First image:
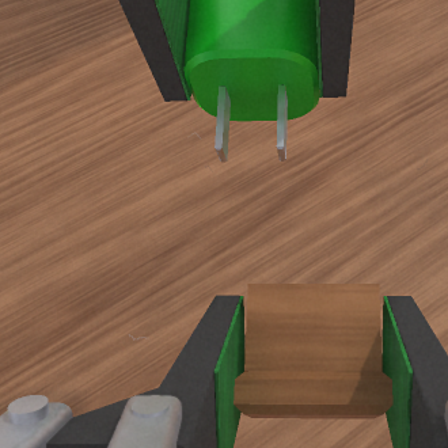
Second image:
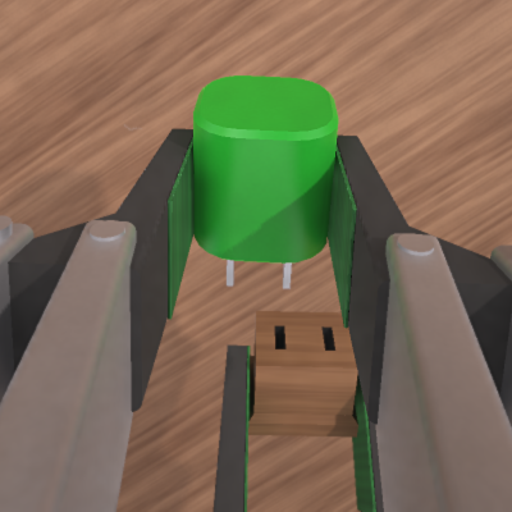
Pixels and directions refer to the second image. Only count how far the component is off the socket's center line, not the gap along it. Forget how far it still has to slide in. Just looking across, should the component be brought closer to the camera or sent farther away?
farther away
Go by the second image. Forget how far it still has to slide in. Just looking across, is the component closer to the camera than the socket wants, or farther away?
closer
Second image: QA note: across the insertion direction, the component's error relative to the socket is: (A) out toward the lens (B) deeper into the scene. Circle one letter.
A
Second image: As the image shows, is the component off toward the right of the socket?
No
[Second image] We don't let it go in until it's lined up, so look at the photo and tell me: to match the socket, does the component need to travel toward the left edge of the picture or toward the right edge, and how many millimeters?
Toward the right edge, 12 mm
